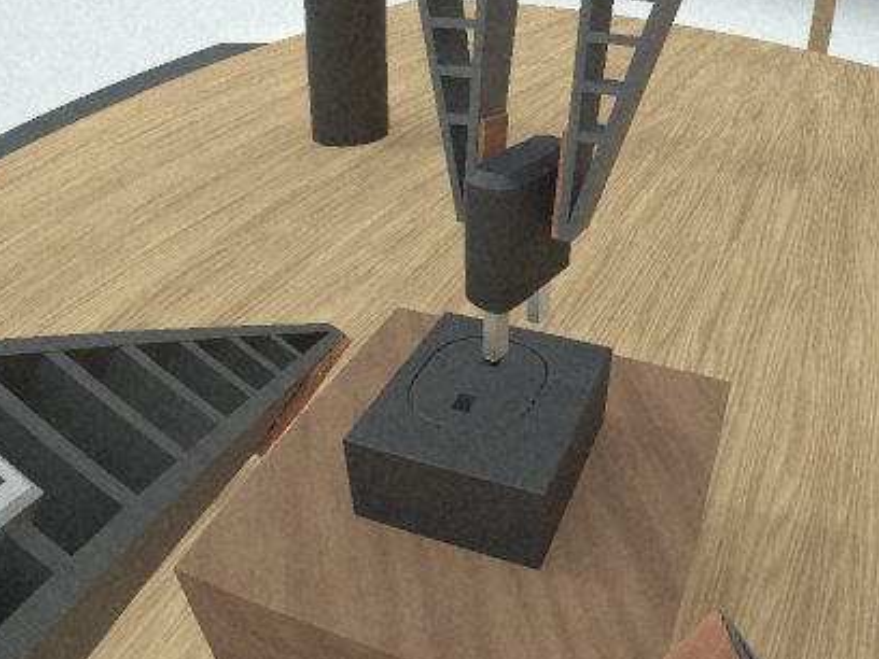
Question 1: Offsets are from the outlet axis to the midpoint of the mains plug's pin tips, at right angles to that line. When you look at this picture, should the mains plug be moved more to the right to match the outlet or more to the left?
left

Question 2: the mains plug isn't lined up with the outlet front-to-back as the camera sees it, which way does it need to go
forward, toward the camera

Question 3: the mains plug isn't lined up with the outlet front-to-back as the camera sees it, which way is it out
back, away from the camera

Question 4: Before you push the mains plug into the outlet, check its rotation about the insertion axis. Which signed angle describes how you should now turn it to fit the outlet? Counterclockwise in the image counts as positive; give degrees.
+13°

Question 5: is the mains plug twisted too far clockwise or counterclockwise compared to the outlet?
clockwise

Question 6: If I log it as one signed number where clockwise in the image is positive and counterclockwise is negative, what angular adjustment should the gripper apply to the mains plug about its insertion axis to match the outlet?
-13°

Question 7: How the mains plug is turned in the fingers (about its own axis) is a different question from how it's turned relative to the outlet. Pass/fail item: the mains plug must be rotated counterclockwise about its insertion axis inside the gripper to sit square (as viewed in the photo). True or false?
True
